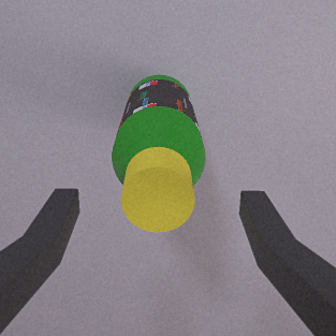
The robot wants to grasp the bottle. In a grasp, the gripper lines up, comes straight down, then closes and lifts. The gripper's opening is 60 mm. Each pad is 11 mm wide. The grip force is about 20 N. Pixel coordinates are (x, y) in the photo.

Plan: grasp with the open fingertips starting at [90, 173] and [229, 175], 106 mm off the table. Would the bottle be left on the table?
No.
